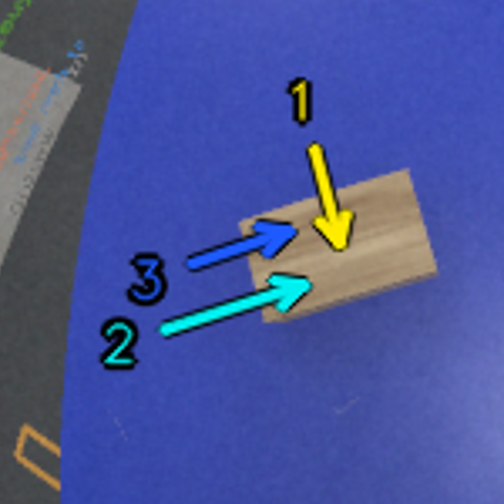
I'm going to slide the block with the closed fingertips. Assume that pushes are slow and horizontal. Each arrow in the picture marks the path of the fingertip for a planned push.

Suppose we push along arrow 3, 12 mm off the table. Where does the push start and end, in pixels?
From [191, 263] to [288, 231]

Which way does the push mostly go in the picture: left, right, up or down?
right

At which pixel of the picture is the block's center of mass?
[340, 249]

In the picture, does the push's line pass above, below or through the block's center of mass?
Above it

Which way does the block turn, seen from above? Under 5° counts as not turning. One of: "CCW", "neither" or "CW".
CW
